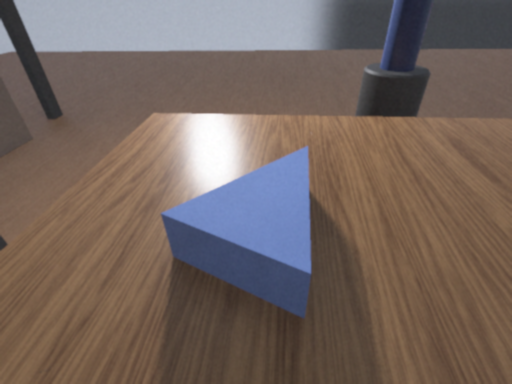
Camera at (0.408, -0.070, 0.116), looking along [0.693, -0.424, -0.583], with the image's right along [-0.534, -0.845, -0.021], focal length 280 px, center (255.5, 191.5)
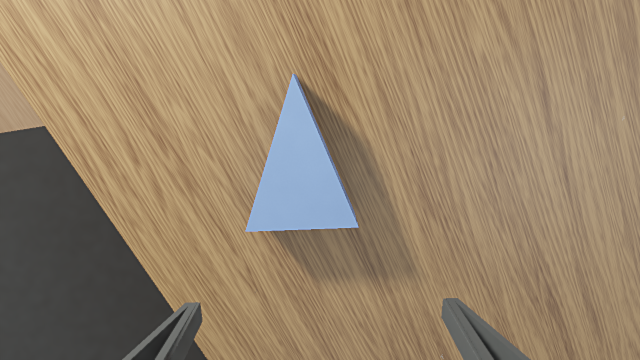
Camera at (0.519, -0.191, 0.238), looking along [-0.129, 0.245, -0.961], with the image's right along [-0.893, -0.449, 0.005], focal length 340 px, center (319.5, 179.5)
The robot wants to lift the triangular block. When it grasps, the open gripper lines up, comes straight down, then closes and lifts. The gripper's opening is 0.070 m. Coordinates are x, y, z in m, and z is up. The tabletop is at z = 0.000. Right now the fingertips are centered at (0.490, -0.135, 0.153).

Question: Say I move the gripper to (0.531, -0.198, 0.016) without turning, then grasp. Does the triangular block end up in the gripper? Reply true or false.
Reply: false

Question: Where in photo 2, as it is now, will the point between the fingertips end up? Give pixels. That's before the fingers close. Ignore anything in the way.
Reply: (305, 63)

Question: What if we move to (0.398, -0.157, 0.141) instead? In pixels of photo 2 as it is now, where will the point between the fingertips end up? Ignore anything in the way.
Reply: (587, 339)

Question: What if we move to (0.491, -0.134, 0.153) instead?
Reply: (318, 310)
